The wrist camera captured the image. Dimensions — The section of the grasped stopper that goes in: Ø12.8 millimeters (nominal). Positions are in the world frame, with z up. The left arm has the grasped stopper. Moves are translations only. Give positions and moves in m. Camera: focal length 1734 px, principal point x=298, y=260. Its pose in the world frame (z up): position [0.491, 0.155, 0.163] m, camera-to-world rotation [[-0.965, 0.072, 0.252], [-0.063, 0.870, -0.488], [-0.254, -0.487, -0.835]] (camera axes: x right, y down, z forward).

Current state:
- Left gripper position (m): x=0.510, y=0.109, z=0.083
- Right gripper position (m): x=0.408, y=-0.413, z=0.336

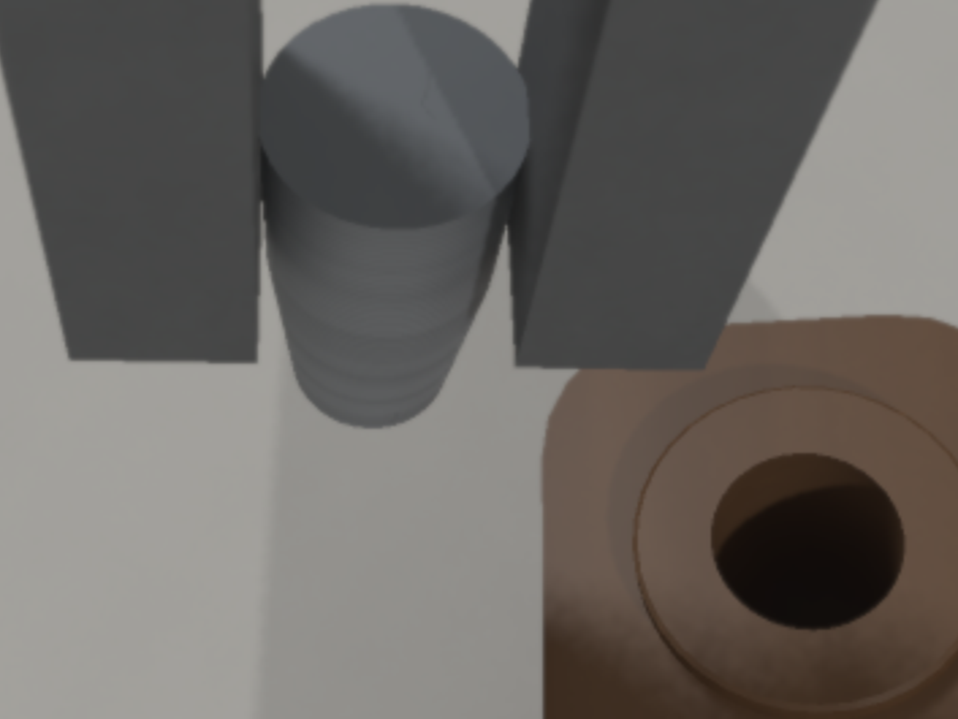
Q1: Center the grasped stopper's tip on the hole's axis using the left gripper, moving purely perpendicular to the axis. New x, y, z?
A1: x=0.484, y=0.112, z=0.083

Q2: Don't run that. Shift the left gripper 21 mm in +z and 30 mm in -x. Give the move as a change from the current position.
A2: x=-0.030, y=0.000, z=0.021
